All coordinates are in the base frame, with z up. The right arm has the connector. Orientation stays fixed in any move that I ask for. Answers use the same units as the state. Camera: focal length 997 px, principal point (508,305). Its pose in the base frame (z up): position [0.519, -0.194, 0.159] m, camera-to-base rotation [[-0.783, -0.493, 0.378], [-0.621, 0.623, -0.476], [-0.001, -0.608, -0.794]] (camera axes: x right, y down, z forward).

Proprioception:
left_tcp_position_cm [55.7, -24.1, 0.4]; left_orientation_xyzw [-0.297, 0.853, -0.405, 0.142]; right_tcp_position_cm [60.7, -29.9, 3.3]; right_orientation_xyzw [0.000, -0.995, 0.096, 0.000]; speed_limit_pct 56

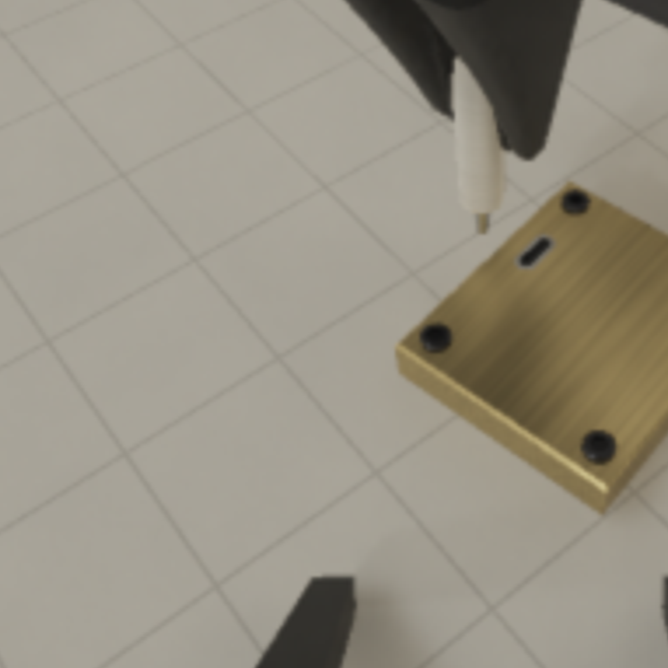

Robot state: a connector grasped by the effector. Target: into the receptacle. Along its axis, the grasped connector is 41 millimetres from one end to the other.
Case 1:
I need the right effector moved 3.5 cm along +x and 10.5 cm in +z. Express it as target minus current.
[3.5, 0.0, 10.5]
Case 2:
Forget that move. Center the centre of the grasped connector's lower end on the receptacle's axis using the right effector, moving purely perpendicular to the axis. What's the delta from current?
[-1.3, 0.0, 0.0]
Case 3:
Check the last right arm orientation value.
[0.000, -0.995, 0.096, 0.000]
